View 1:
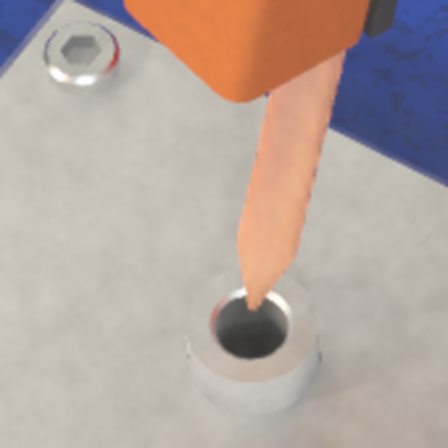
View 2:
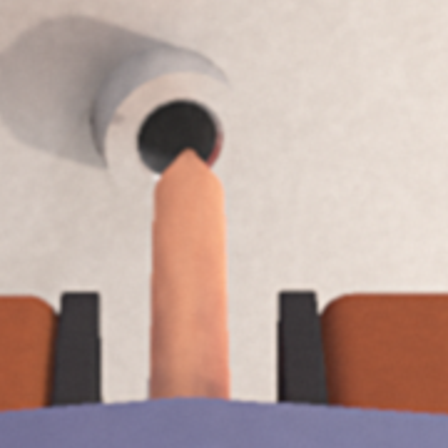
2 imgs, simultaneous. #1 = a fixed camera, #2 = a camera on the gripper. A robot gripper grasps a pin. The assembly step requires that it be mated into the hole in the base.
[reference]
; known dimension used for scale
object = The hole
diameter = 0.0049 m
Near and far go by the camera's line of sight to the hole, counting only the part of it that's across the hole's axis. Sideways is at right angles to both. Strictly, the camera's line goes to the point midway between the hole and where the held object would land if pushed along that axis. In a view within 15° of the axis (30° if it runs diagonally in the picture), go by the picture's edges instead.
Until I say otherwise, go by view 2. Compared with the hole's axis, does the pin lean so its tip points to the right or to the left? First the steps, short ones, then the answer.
Tip at [188, 154]
20 mm back along its center line: [189, 309]
If it were straight, that would be at [283, 310]
The difference has a component of 79.8 px to the left
At about 19.48 px/mm, that's 79.8 / 19.48 = 4.1 mm
Its tail end leans asin(4.1 / 20) = 12° that way, so its tip points to the right
Answer: Right

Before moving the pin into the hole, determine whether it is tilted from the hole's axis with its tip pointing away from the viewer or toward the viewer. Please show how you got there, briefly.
Tip at [188, 154]
20 mm back along its center line: [189, 309]
If it were straight, that would be at [283, 310]
The difference has a component of 43.9 px toward the viewer
At about 16.63 px/mm, that's 43.9 / 16.63 = 2.6 mm
Its tail end leans asin(2.6 / 20) = 7° that way, so its tip points away from the viewer
Answer: Away
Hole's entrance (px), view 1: [251, 324]
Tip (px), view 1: [252, 306]
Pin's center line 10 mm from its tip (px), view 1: [277, 201]
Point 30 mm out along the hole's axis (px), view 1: [232, 47]
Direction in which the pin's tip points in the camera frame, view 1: [-0.13, 0.81, 0.57]
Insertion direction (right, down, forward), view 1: [0.07, 0.72, 0.69]
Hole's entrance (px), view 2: [178, 141]
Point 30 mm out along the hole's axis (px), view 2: [325, 385]
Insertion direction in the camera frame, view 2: [-0.25, -0.46, 0.85]
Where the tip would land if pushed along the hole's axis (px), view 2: [178, 137]
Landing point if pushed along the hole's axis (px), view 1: [253, 326]

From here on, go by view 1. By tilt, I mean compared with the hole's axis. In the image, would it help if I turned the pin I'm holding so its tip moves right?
Yes

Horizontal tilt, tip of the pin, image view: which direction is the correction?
Right

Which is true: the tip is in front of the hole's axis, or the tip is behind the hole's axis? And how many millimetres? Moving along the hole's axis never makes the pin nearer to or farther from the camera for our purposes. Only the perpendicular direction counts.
In front, 0.2 mm

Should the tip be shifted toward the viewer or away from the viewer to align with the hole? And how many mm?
Away, 0.2 mm
